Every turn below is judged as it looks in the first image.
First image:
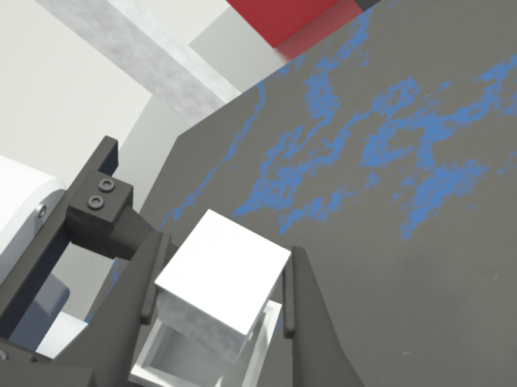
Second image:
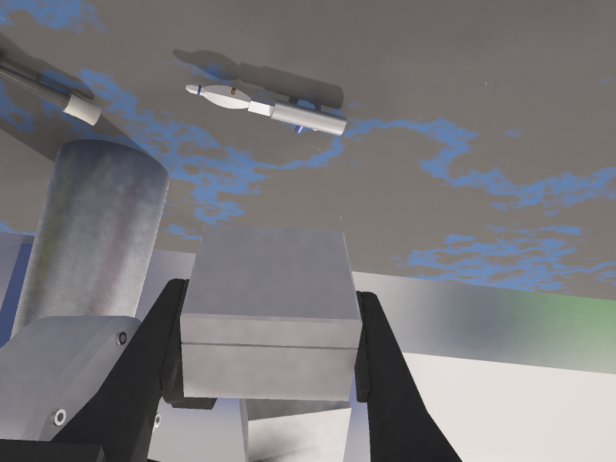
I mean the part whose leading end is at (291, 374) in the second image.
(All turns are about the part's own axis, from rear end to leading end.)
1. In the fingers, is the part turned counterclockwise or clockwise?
clockwise
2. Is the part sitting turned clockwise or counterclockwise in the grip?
clockwise
